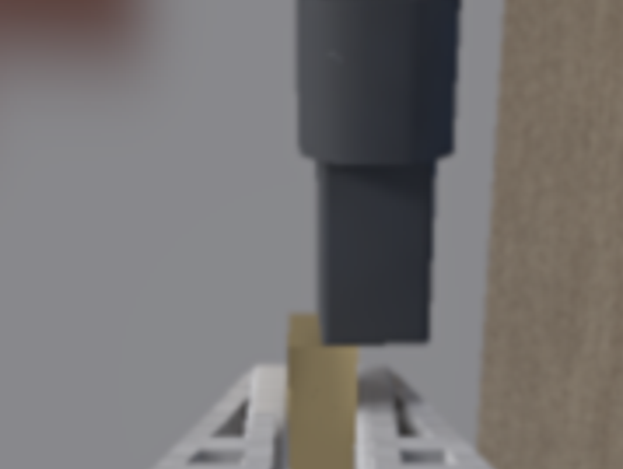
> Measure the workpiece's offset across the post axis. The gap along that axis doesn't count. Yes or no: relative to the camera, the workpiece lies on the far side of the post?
No

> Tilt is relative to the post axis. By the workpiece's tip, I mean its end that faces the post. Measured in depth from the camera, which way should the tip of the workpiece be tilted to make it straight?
Away from the camera

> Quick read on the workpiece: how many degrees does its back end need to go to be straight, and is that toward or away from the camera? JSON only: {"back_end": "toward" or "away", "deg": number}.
{"back_end": "toward", "deg": 7}

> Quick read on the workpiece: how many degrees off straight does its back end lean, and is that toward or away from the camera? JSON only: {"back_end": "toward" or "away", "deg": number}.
{"back_end": "away", "deg": 7}

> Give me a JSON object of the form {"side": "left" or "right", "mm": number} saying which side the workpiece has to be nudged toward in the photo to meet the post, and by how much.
{"side": "left", "mm": 6.8}

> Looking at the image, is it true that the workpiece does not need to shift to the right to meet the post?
Yes

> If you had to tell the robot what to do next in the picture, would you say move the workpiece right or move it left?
I'd say move it left.
